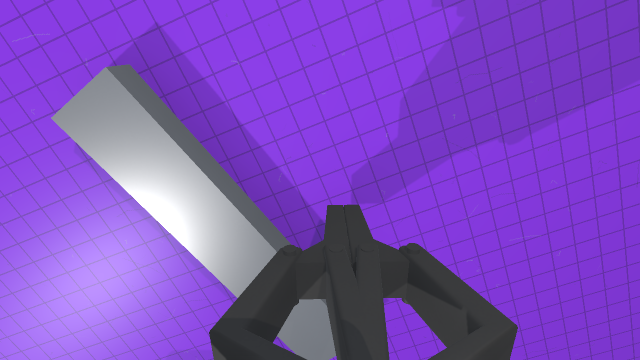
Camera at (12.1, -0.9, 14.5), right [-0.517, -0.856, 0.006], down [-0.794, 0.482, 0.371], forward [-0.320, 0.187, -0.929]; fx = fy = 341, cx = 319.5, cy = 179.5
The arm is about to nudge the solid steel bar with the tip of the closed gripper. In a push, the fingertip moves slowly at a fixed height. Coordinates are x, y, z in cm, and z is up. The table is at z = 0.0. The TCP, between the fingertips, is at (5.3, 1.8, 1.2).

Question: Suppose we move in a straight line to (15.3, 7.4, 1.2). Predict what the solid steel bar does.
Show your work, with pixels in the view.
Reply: The push goes from (343, 219) to (84, 86).
In the view, it goes mostly left.
The center of mass is at (232, 236). Projected to the push's height, it's at (230, 240).
The push's line passes above the center of mass.
Pushing left, above the center of mass, turns it counterclockwise.
Answer: It slides, and turns counterclockwise by about 10° (seen from above).
